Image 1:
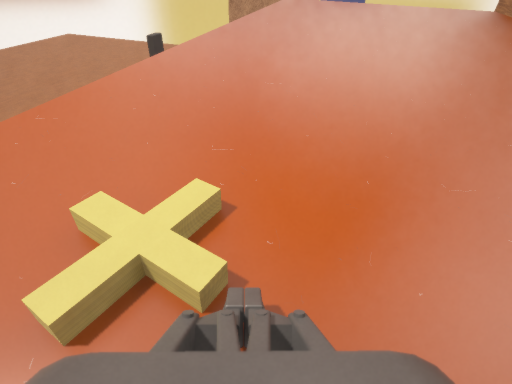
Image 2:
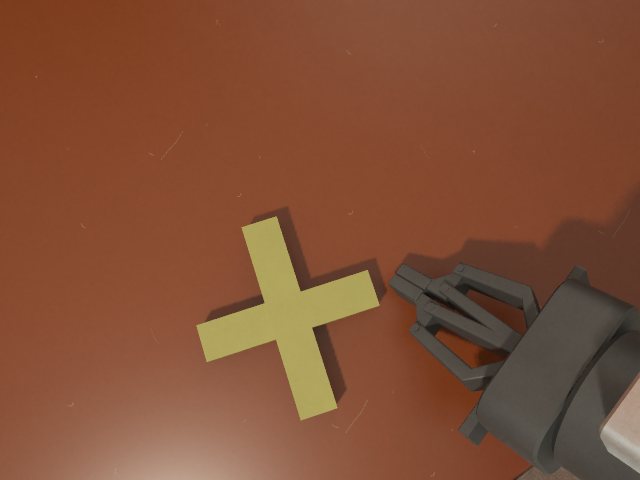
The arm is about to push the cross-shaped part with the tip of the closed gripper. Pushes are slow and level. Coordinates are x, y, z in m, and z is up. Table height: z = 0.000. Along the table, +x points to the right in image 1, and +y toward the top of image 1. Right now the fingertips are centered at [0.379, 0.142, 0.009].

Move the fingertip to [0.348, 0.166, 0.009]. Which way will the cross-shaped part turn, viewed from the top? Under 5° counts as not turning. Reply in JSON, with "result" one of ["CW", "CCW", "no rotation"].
{"result": "no rotation"}
